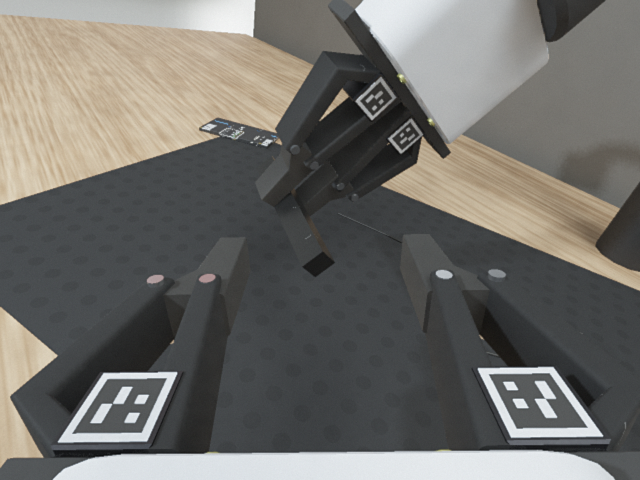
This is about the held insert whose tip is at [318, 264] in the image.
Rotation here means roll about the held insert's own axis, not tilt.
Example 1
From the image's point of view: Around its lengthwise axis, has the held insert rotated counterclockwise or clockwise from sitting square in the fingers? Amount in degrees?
Clockwise, 8.8 degrees
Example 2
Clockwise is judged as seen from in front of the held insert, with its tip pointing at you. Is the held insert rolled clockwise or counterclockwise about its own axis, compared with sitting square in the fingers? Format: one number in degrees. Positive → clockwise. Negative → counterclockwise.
8.8
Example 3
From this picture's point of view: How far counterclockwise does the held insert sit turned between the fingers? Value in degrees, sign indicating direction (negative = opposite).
-8.8
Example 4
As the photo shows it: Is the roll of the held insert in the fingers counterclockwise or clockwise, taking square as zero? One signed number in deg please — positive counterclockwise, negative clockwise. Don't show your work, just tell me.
-8.8
